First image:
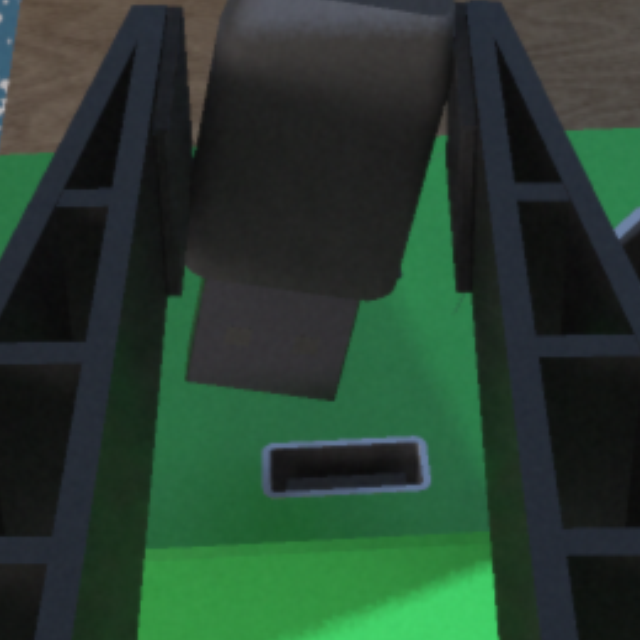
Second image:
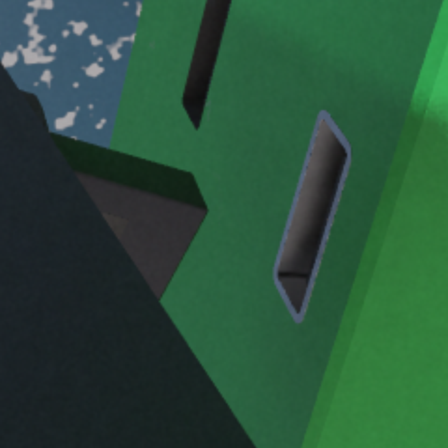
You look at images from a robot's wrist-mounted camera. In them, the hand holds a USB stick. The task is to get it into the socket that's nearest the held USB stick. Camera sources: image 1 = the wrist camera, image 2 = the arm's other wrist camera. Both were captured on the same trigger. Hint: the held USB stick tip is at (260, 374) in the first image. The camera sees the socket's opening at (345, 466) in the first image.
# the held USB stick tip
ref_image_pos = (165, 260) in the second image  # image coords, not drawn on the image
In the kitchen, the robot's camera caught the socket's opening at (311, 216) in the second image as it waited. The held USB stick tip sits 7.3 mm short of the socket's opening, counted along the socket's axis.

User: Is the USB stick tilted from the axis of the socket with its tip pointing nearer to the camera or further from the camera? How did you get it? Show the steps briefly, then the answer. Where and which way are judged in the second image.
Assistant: If it were straight, the USB stick would be seen about 72° from end-on
It's seen about 66° from end-on
Its back end leans 72 - 66 = 6° nearer to the camera, so its tip points further from the camera
So: Further

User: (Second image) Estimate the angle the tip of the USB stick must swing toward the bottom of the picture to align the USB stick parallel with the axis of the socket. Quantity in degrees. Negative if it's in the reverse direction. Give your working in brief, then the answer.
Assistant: Tip at (165, 260)
10 mm back along its center line: (29, 222)
If it were straight, that would be at (21, 247)
The difference has a component of 25.8 px toward the top of the picture
At about 15.01 px/mm, that's 25.8 / 15.01 = 1.7 mm
Its back end leans asin(1.7 / 10) = 10° that way, so its tip points toward the bottom of the picture
So: -10

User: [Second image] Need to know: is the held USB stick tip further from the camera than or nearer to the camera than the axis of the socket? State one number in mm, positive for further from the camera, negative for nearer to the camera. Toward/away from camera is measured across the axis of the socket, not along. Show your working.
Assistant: The second image: tip at (165, 260), socket at (311, 216)
The first image: tip at (260, 374), socket at (345, 466)
Let g be the gap along the axis, d the offset away from the second image's camera, and s the offset downward in the second image
s ≈ 3.7 mm
In the second image it looks 9.2 mm out along the axis: 0.92 g + 0.4 d - 0.01 s = 9.2
In the first image it looks -6.6 mm across the axis (right is positive): -0.56 d - 0.83 s = -6.6
Solving: g = 7.3 mm, d = 6.3 mm
So: +6.3

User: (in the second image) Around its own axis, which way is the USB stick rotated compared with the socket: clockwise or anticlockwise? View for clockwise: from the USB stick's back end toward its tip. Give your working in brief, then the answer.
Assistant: Across its tip, its midline runs from (129, 326) to (203, 190)
Matched to the socket, that would run from (130, 329) to (201, 188)
So it's rolled about 3° clockwise
So: Clockwise

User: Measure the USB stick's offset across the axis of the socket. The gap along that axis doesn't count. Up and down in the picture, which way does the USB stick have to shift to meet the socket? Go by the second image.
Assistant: Up

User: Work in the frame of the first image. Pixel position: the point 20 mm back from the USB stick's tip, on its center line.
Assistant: (305, 179)

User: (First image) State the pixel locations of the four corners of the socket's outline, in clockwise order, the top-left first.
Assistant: (269, 449), (418, 441), (423, 485), (270, 492)

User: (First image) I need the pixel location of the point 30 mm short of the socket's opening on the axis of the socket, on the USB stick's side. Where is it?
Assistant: (340, 174)

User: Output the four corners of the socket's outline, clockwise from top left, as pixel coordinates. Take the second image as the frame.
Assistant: (322, 116), (349, 153), (299, 316), (276, 274)

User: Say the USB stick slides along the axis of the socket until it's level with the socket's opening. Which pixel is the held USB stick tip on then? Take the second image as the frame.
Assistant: (269, 269)

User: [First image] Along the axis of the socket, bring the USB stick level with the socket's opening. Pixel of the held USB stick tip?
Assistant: (263, 439)

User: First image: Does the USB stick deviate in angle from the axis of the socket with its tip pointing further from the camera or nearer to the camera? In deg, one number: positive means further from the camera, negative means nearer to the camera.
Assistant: 0
